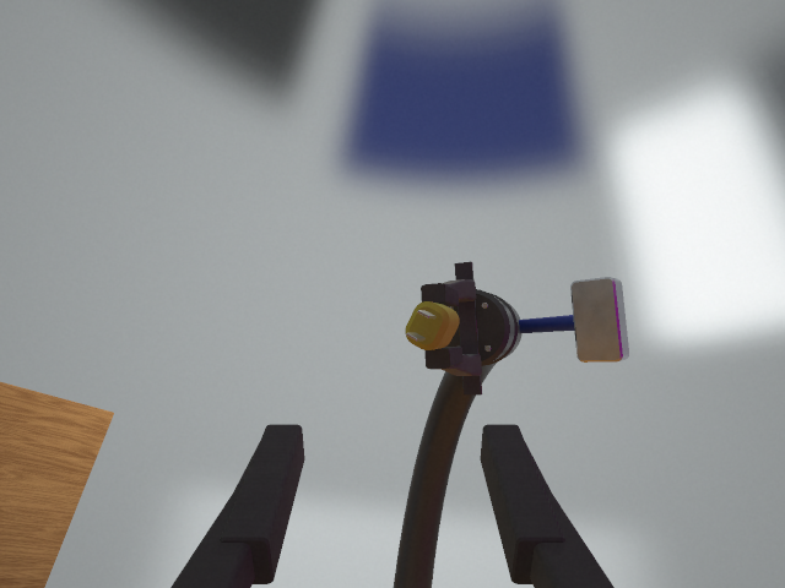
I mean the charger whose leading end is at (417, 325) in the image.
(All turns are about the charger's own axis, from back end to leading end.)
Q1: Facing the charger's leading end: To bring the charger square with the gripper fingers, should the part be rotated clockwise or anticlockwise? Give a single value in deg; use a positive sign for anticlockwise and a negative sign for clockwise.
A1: 31.3
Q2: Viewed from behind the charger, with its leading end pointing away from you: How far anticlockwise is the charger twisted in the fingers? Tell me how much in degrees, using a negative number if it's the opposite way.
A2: 31.3
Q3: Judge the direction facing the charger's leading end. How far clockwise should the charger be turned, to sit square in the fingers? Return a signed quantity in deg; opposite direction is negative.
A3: -31.3
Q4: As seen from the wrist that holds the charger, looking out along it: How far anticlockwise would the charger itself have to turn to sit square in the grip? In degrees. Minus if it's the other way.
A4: -31.3
